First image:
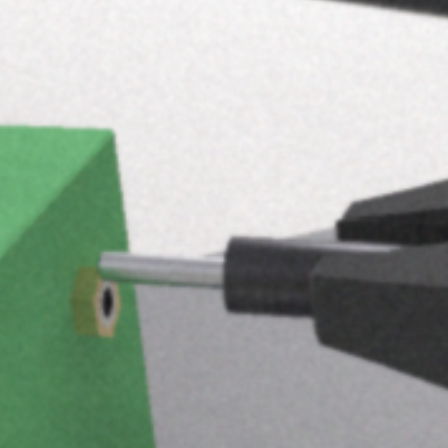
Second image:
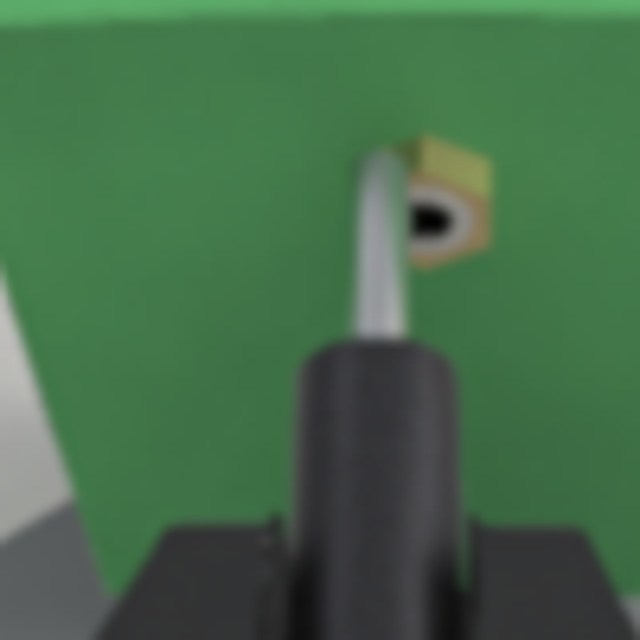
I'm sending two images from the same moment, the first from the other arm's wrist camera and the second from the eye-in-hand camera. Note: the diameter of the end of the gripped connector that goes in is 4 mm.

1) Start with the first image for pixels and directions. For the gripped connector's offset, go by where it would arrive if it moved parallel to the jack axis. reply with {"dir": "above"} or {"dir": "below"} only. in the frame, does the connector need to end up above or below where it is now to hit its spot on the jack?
{"dir": "below"}

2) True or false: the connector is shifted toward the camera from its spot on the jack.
True

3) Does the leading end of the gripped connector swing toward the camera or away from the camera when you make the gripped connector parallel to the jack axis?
Away

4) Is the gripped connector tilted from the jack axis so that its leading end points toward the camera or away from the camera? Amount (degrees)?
Toward, 3°

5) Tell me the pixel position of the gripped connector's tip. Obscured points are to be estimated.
(100, 266)

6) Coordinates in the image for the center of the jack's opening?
(107, 302)

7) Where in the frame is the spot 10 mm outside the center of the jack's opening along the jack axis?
(176, 307)

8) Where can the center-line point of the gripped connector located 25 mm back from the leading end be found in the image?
(283, 277)

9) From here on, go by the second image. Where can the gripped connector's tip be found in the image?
(378, 164)

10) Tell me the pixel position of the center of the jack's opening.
(423, 221)

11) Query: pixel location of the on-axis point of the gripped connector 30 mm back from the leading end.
(376, 554)

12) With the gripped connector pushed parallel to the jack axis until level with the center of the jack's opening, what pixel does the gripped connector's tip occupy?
(378, 155)

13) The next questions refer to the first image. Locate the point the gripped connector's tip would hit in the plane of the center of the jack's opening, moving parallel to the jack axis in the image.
(93, 266)
